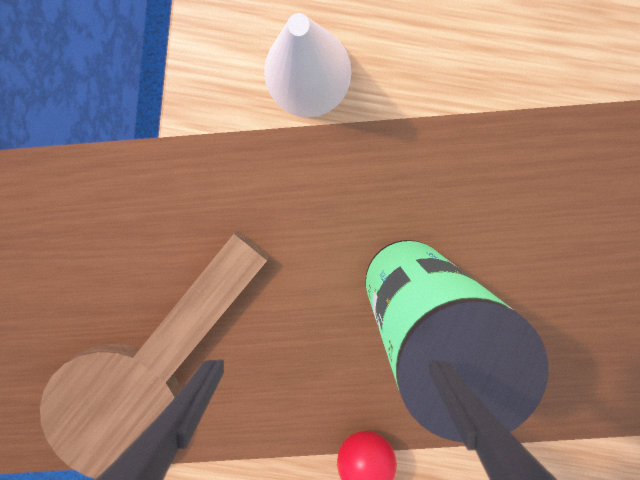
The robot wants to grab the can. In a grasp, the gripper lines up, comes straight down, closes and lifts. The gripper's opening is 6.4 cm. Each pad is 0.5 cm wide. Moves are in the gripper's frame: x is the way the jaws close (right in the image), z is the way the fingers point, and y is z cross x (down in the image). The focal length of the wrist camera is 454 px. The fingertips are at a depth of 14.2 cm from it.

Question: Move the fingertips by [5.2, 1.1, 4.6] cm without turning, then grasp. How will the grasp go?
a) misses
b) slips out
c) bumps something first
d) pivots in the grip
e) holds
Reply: e

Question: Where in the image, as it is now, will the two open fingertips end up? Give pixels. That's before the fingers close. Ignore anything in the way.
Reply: [373, 342] and [528, 342]
